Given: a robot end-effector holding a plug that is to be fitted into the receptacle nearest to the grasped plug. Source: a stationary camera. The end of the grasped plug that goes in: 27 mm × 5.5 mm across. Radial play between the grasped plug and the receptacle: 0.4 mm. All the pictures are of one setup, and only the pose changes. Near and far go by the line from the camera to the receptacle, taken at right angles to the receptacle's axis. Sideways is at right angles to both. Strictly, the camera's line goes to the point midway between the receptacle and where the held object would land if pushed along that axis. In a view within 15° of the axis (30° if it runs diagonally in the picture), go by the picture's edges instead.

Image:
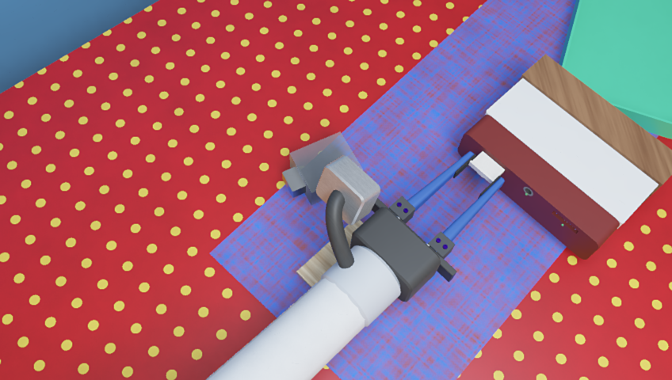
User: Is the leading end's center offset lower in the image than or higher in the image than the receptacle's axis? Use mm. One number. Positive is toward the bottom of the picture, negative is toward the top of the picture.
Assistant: 0.0

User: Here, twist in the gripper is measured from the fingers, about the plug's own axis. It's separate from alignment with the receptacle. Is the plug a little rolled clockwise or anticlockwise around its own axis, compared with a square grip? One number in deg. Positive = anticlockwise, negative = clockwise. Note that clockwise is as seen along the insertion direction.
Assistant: 0

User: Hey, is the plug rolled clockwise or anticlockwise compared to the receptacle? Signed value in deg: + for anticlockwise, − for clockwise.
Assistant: 0
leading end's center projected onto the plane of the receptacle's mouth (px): (493, 161)

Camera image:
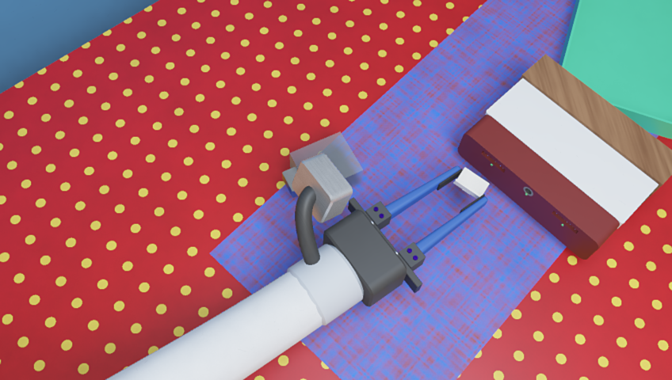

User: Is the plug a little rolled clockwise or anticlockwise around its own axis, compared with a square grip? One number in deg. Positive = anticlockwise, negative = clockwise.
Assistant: -8

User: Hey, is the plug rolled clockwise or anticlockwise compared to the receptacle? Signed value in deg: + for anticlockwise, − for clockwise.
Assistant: -8
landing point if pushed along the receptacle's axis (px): (491, 161)

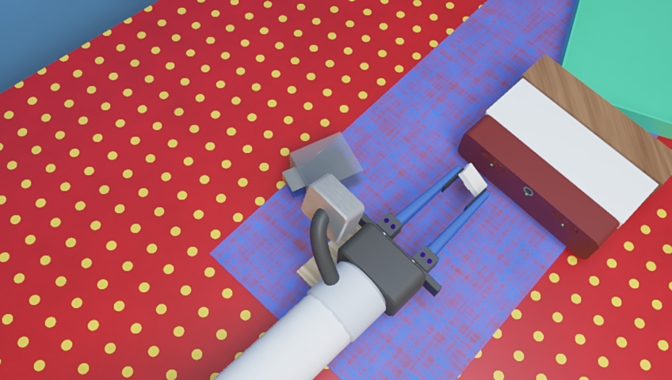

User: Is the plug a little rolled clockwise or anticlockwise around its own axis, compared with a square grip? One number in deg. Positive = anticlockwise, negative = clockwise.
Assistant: -26

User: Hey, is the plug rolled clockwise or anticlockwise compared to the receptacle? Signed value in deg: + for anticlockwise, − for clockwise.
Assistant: -29
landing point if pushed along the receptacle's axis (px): (488, 164)

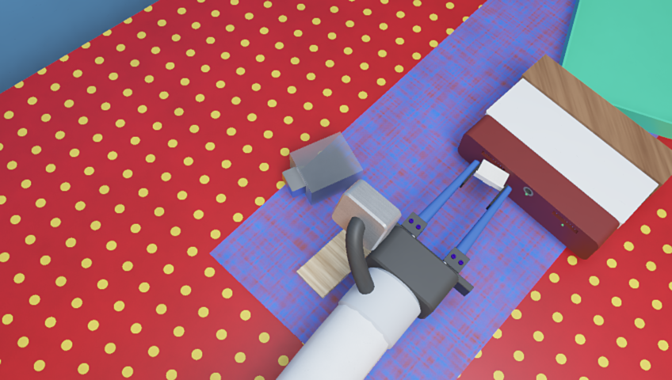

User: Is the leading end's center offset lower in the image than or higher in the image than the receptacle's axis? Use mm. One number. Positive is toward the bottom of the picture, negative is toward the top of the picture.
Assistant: 5.9

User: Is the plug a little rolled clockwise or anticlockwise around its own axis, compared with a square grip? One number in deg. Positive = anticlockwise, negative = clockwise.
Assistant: 0

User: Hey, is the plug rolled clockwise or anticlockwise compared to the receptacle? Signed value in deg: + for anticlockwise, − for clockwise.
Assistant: -6
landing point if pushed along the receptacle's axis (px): (498, 165)

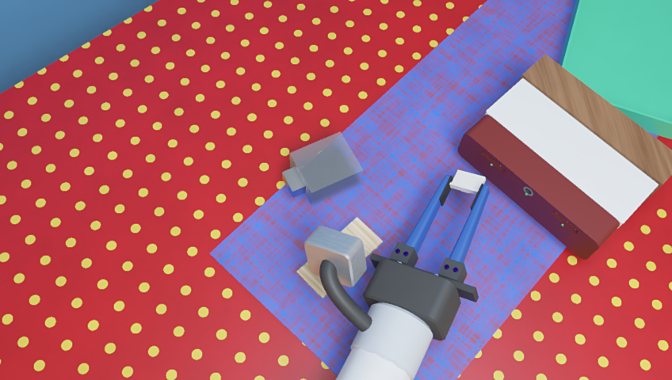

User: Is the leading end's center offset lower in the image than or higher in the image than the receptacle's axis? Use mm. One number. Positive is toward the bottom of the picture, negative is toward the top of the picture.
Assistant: -4.6

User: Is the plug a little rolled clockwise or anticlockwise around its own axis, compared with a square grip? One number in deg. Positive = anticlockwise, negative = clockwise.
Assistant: -2

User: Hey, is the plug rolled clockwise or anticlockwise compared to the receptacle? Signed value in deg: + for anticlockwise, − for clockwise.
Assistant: 19
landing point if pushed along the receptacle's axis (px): (487, 159)

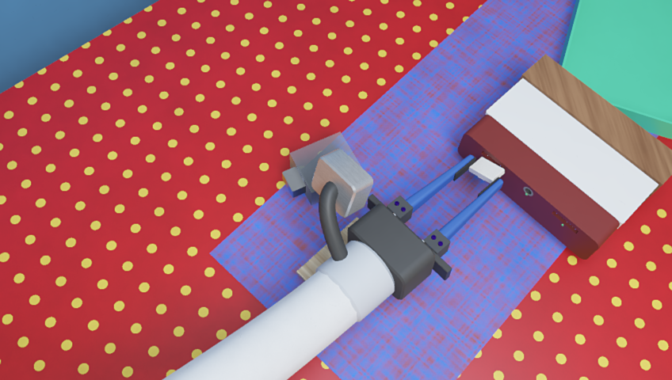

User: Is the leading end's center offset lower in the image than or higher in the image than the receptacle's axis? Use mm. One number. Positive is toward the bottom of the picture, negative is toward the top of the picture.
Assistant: 2.1

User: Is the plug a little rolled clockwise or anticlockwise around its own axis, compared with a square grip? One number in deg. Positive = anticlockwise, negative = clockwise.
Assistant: 17

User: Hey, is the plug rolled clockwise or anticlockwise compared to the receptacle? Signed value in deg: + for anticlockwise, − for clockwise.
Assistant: 22
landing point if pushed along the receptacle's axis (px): (494, 163)

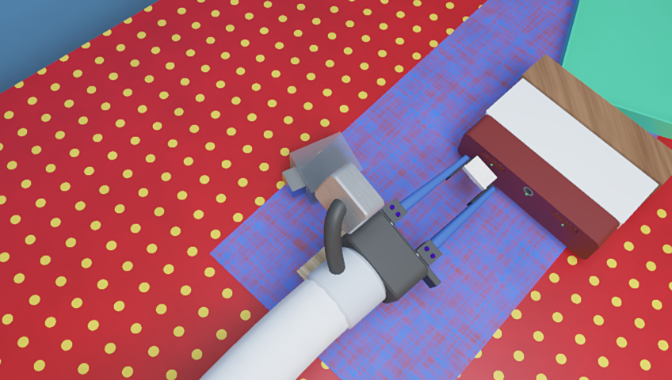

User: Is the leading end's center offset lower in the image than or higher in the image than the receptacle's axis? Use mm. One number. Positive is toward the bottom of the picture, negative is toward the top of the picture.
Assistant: -0.5

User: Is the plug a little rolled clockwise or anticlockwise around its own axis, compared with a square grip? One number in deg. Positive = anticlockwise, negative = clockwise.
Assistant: 4

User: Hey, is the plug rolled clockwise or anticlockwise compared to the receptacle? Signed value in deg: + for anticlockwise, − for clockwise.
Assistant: -10
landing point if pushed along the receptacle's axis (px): (493, 160)
